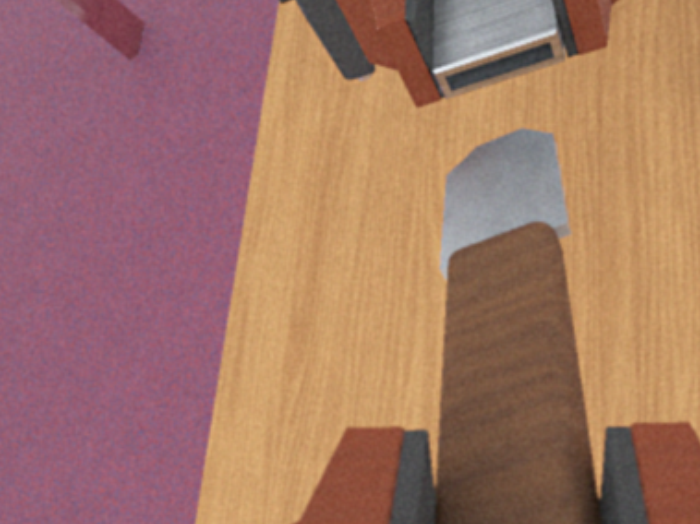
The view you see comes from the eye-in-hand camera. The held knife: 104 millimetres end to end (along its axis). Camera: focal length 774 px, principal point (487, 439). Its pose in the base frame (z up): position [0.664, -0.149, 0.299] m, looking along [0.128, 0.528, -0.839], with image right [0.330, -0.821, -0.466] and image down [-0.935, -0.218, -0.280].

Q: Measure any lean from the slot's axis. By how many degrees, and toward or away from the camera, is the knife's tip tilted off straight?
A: 16 degrees, away from the camera.

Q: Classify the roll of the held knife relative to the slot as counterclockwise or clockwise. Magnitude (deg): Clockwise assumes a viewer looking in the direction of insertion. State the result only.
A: 3° counterclockwise

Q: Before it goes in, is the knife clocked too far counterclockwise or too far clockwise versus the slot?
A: counterclockwise

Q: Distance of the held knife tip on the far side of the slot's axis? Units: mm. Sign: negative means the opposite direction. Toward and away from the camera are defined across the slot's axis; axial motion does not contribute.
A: 0

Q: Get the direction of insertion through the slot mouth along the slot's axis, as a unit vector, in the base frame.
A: [0.87, 0.47, -0.15]

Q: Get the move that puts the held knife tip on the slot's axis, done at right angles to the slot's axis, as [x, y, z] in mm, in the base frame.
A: [0.3, -0.5, 0.1]
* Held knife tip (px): (499, 139)
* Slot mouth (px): (499, 67)
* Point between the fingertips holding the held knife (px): (517, 495)
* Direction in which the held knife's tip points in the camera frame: [-0.01, -0.70, 0.71]
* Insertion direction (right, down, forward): [-0.02, -0.87, 0.49]
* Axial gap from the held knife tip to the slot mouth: 19 mm
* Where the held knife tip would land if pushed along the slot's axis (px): (496, 69)
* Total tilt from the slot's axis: 16°
